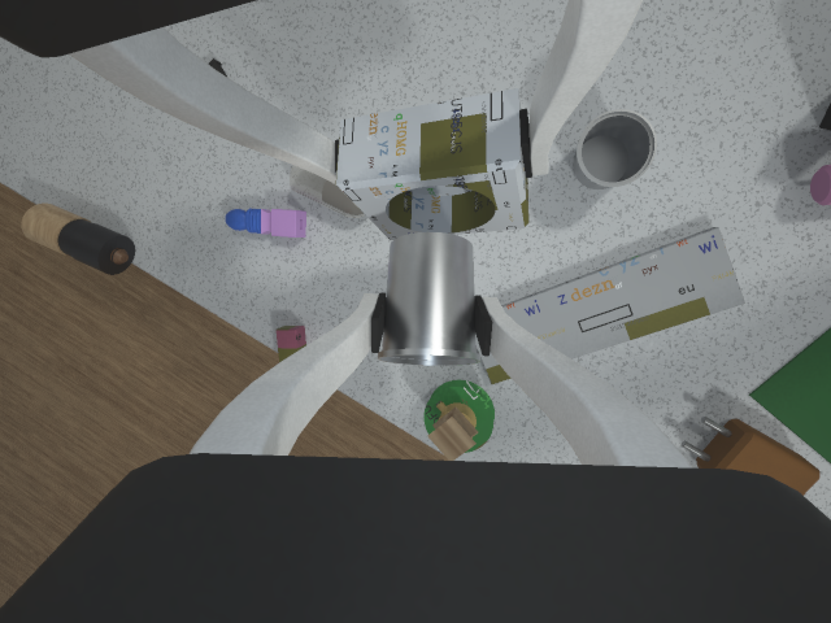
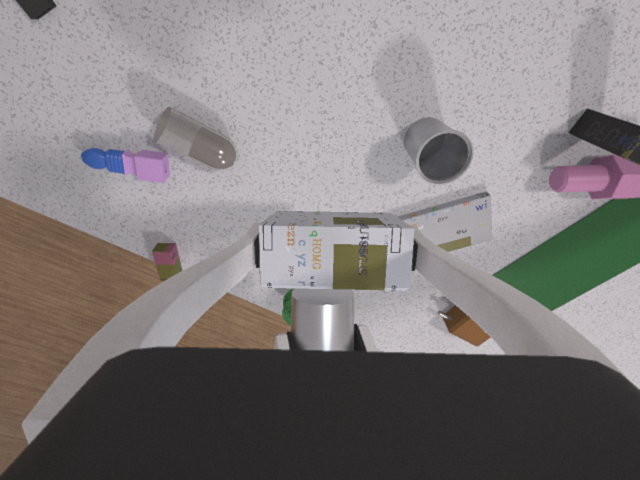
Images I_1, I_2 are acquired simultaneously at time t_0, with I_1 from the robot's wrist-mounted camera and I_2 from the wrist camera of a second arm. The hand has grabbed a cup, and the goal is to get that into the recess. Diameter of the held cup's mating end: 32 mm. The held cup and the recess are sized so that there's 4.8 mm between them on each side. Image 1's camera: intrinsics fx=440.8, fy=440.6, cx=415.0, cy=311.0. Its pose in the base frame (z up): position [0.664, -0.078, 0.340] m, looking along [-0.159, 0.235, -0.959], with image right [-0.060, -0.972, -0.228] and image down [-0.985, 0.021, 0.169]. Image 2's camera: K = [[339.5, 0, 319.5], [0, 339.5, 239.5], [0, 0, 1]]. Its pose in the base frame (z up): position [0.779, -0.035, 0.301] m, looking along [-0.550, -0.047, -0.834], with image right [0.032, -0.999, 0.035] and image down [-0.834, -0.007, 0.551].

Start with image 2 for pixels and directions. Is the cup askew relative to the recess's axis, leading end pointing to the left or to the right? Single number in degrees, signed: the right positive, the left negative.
0
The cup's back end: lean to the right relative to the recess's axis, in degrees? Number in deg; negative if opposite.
0
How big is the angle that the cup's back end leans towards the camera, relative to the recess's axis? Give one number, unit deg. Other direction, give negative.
0
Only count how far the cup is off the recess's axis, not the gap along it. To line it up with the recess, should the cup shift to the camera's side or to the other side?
the camera's side
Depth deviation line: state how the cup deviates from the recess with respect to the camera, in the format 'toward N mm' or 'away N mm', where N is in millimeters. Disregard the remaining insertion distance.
away 3.8 mm
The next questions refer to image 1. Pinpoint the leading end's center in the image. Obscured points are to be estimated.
(431, 248)
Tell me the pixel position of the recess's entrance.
(440, 212)
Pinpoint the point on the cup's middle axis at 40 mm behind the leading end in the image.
(428, 351)
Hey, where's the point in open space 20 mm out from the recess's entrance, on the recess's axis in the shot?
(439, 262)
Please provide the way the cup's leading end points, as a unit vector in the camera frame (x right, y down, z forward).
[0.03, -0.98, 0.21]
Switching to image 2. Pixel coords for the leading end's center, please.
(323, 293)
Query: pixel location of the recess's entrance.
(332, 271)
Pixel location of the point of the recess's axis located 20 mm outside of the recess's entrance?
(331, 310)
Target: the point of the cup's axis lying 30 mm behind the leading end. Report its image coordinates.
(322, 346)
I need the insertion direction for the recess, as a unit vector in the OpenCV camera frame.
[0.02, -0.98, -0.20]
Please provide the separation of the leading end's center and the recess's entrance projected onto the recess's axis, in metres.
0.0125 m
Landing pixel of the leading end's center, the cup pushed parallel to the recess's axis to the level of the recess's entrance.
(323, 269)
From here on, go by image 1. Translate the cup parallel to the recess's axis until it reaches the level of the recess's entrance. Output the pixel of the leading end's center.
(432, 217)
